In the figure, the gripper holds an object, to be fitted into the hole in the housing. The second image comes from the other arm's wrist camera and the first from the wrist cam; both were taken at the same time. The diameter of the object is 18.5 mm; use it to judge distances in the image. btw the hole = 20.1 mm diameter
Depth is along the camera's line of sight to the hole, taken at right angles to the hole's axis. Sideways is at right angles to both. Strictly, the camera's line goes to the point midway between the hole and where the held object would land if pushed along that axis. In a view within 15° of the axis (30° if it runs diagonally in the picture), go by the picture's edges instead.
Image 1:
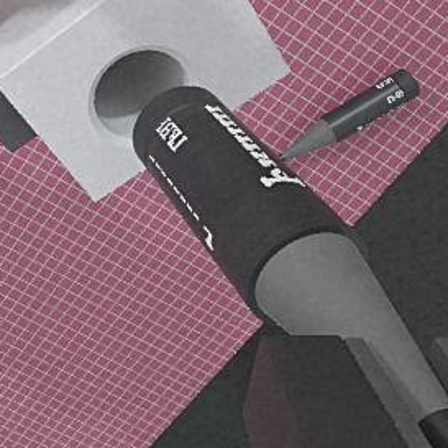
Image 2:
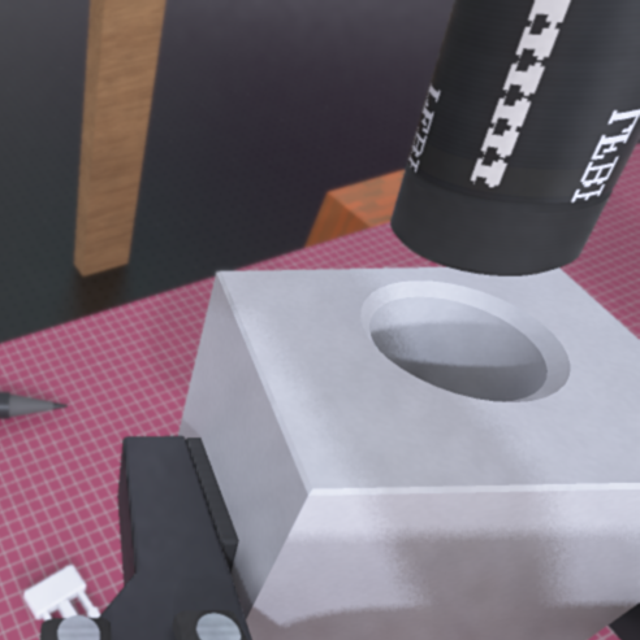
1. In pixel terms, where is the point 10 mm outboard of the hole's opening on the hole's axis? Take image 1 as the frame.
(155, 119)
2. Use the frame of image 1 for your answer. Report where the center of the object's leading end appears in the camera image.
(175, 127)
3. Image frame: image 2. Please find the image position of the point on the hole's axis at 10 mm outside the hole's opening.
(500, 269)
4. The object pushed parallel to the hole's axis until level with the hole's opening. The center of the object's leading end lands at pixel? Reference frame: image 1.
(158, 101)
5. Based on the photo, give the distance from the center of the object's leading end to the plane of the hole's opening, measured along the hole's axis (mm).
12 mm
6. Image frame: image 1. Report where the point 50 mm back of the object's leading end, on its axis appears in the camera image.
(310, 281)
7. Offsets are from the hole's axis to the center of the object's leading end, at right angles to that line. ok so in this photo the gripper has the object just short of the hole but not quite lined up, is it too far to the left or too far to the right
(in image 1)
too far to the right
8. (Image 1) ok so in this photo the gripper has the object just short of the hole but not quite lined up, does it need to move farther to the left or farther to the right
farther to the left
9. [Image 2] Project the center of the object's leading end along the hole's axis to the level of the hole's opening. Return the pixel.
(432, 322)
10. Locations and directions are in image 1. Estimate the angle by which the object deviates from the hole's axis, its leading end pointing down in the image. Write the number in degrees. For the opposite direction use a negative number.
-1
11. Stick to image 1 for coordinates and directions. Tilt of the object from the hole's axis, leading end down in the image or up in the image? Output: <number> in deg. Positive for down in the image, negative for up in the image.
-1
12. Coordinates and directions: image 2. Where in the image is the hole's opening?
(460, 335)
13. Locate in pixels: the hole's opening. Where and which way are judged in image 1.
(143, 98)
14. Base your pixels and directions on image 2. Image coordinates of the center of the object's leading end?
(477, 239)
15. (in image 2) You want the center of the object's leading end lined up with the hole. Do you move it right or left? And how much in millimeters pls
Right, 3 mm
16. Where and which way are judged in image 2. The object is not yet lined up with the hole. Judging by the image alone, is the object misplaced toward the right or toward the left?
Toward the left
